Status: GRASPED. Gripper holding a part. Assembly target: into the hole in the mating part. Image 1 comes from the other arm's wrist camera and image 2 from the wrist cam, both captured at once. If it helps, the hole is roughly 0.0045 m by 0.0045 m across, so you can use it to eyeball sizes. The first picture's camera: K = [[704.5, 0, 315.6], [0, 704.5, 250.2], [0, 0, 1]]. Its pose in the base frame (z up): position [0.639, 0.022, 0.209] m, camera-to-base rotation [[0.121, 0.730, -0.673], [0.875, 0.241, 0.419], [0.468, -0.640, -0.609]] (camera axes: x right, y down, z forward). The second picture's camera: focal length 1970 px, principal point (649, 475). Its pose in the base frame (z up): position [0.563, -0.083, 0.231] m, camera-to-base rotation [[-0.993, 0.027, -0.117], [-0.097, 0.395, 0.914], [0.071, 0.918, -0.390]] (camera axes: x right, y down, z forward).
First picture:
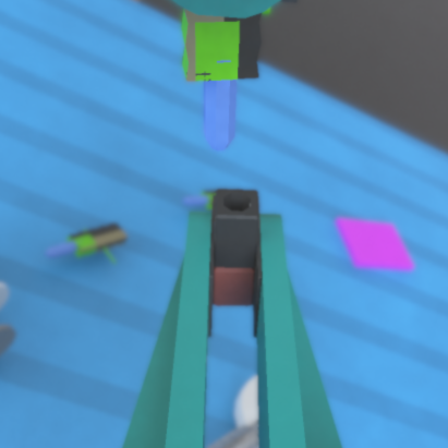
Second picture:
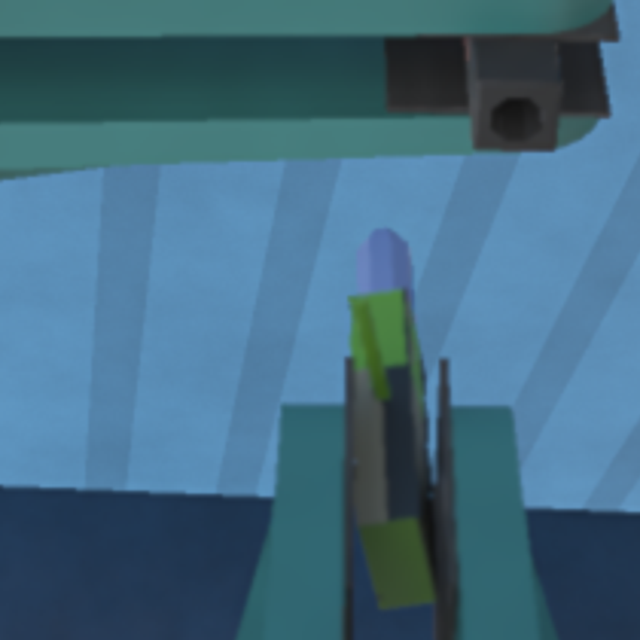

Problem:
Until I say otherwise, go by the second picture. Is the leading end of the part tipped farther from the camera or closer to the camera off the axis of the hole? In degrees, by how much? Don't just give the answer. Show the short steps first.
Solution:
If it were straight, the part would be seen about 38° from end-on
It's seen about 38° from end-on
Its tail end leans 38 - 38 = 0°
Answer: 0 deg
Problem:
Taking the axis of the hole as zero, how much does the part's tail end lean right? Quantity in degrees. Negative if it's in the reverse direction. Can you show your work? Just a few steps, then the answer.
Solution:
Leading end at (383, 239)
30 mm back along its center line: (397, 531)
If it were straight, that would be at (386, 532)
The difference has a component of 10.6 px right
At about 15.7 px/mm, that's 10.6 / 15.7 = 0.7 mm
Its tail end leans asin(0.7 / 30) = 1° that way, so its leading end points left
Answer: 1
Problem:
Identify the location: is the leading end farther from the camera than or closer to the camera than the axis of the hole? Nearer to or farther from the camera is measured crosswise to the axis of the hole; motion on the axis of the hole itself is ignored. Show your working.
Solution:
The second picture: leading end at (383, 239), hole at (516, 119)
The first picture: leading end at (219, 146), hole at (237, 201)
Let g be the gap along the axis, d the offset away from the second picture's camera, and s the offset to the right in the second picture
s ≈ -11.0 mm
In the second picture it looks 7.9 mm out along the axis: 0.58 g + 0.82 d + 0.05 s = 7.9
In the first picture it looks -2.7 mm across the axis (right is positive): 0.99 d - 0.12 s = -2.7
Solving: g = 20.3 mm, d = -4.1 mm
Answer: closer
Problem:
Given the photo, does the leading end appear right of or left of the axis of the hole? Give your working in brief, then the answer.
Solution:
Leading end at (383, 239), hole at (516, 119)
Gap along the axis ≈ 20.3 mm
Pushed straight in, it lands at (381, 83)
Its miss has a component of 133.2 px left
Scale that way ≈ 12.11 px/mm
Offset = 133.2 / 12.11 = 11.0 mm
Answer: left
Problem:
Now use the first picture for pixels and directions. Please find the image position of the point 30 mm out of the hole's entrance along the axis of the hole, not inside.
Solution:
(245, 36)
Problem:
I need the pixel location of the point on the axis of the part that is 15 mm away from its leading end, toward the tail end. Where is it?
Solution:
(220, 42)
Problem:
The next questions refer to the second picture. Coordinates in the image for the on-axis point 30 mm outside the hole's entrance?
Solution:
(539, 358)
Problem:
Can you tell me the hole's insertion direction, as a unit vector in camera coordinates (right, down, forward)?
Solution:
[-0.10, -0.71, 0.70]
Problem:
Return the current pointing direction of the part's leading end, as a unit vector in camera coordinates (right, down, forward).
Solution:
[-0.12, -0.71, 0.70]
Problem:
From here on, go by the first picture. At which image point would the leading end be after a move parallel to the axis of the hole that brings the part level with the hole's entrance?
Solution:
(216, 251)
